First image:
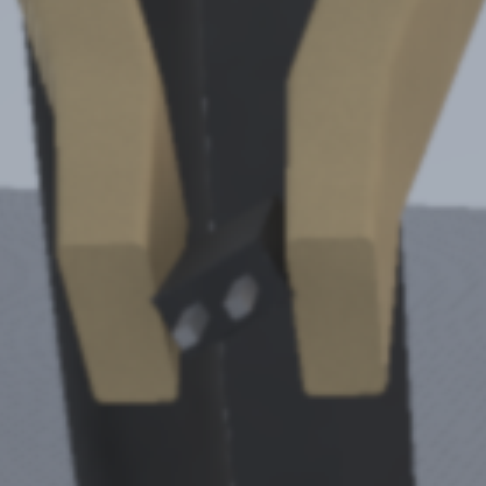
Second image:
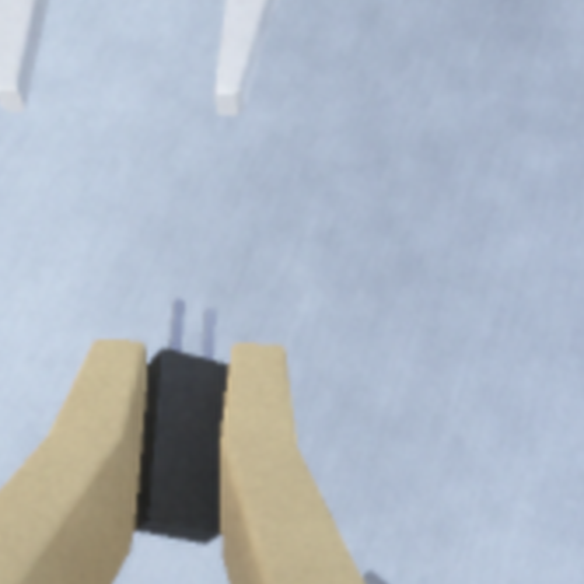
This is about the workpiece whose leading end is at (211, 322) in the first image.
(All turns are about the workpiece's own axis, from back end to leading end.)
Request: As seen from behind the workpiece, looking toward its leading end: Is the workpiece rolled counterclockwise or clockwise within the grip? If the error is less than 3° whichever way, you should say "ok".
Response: Clockwise

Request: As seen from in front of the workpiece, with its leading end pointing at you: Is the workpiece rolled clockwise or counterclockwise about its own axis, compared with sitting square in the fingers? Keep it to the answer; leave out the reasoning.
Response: Counterclockwise

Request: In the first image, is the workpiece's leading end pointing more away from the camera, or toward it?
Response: Toward

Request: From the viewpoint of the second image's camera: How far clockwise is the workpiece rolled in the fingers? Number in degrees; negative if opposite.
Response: 28
